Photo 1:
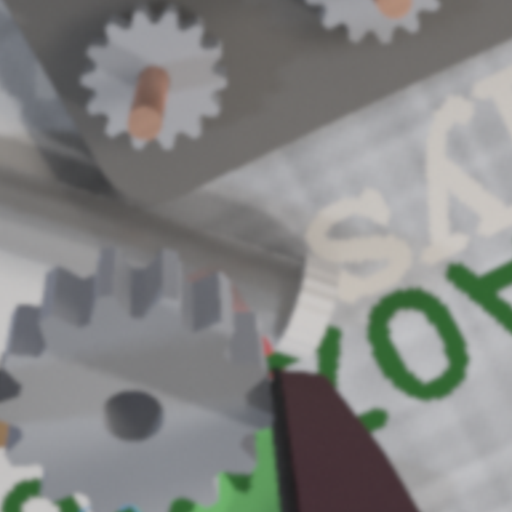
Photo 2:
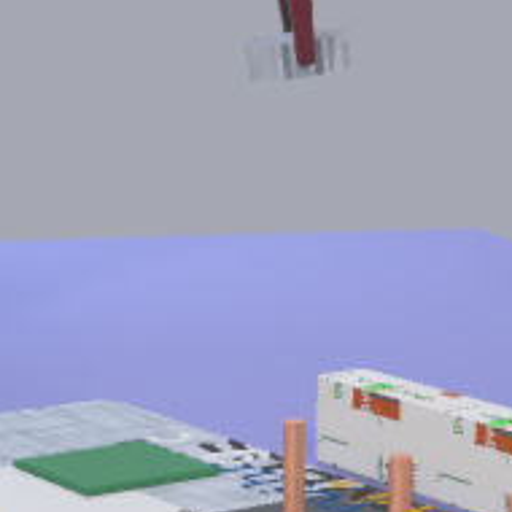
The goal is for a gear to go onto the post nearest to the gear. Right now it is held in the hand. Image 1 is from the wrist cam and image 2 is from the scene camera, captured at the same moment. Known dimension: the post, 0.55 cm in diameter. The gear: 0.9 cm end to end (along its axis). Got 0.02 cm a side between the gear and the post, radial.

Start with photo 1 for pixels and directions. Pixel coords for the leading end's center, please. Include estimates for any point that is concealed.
[134, 362]
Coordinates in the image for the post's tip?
[144, 123]
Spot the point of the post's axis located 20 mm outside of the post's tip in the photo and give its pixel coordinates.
[137, 159]
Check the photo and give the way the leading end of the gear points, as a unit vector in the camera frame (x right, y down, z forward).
[-0.05, -0.62, 0.79]
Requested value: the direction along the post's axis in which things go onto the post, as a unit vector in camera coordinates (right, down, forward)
[-0.02, -0.50, 0.87]
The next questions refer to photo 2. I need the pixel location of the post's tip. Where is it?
[294, 420]
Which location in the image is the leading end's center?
[300, 72]
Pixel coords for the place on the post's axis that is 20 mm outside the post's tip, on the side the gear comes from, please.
[295, 344]
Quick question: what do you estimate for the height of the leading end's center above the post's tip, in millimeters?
90.2
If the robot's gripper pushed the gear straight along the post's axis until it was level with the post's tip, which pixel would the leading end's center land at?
[295, 424]
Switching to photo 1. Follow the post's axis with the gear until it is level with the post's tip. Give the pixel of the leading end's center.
[168, 125]
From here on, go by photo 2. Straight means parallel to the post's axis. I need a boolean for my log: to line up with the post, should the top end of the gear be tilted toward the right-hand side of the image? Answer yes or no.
yes
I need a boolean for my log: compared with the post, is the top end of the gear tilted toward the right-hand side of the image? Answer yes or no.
no
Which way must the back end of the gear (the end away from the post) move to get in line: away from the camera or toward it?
Away from the camera
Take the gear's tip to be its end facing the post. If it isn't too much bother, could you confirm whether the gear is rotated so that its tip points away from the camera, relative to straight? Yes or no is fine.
Yes
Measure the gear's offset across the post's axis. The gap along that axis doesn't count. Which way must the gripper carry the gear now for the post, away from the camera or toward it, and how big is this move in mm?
Away from the camera, 3.7 mm.
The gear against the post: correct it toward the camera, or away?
away
